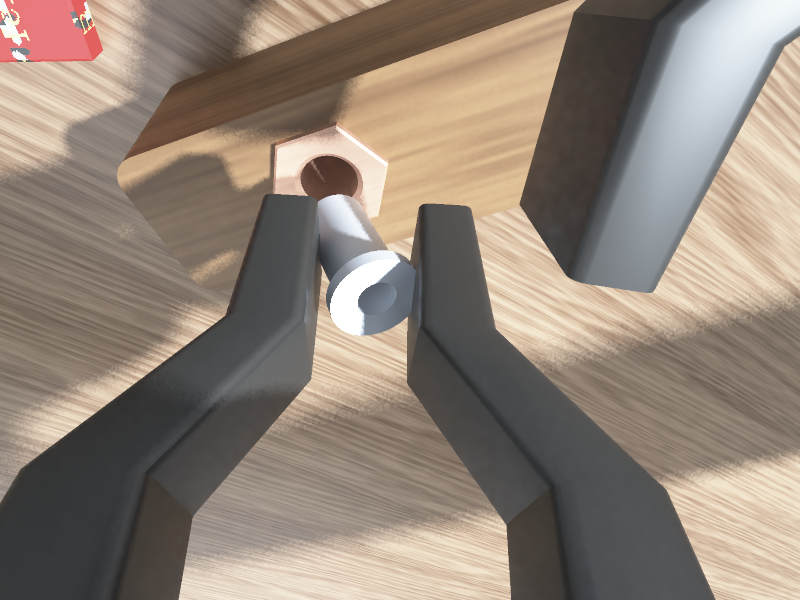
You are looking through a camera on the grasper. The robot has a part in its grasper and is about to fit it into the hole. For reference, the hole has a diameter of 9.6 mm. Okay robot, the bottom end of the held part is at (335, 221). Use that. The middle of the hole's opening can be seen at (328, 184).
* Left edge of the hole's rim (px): (300, 179)
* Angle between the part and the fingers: 27.3 deg
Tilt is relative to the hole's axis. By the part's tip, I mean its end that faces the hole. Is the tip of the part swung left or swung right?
It's swung left.
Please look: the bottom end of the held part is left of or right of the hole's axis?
Right
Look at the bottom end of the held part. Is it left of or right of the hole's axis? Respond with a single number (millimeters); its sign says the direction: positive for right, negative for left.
1.7
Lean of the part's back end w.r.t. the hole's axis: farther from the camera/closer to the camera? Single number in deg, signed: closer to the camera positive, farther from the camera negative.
5.5
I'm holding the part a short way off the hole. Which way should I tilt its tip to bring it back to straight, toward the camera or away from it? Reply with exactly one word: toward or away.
toward
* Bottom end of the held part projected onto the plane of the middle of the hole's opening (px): (339, 184)
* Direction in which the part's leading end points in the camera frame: [-0.36, -0.61, 0.70]
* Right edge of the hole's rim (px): (357, 188)
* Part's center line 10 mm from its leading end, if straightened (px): (330, 263)
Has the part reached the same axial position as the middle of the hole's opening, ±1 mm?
No
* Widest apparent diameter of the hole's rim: 58 px
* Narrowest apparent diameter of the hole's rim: 49 px
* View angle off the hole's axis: 32.8 deg
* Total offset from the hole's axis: 1.8 mm
